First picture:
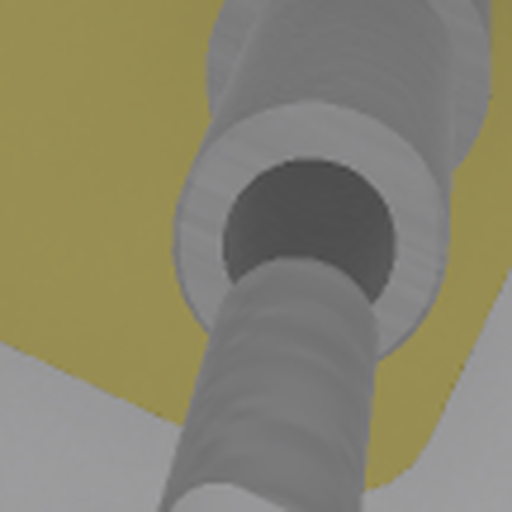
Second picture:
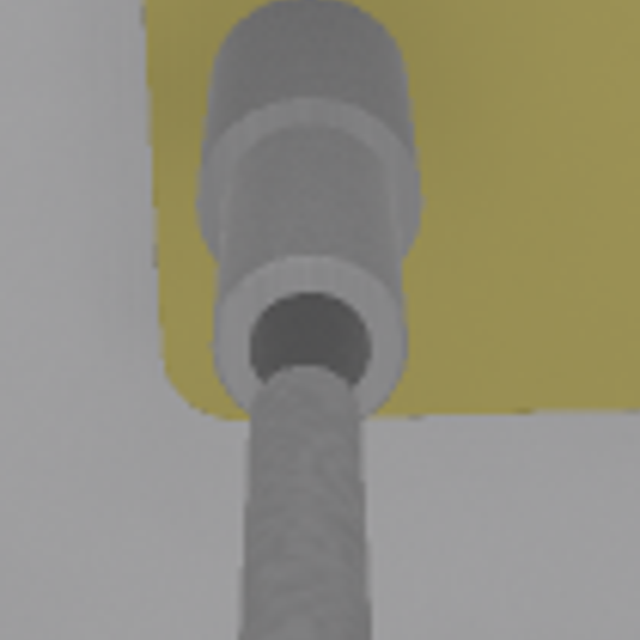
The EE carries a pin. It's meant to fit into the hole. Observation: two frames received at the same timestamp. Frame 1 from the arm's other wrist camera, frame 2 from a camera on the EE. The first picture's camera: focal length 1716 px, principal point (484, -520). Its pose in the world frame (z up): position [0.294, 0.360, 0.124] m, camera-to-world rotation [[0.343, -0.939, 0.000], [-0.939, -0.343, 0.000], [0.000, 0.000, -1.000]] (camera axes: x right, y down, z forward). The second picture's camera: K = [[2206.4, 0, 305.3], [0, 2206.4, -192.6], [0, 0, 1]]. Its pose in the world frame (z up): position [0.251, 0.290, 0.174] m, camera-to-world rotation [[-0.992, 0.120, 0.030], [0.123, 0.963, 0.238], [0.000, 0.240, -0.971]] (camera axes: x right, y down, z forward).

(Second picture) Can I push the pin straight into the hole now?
Yes. It's lined up and straight, so slide it straight in.
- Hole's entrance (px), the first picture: (309, 245)
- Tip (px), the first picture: (295, 340)
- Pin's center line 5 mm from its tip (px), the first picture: (281, 409)
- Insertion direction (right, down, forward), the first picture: [0.00, 0.00, 1.00]
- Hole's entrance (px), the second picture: (309, 348)
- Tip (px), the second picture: (305, 416)
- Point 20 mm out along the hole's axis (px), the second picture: (310, 525)
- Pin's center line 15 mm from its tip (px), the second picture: (305, 558)
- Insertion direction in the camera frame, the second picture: [0.00, -0.24, 0.97]
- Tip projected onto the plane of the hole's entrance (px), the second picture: (305, 345)
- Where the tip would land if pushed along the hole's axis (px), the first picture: (316, 241)
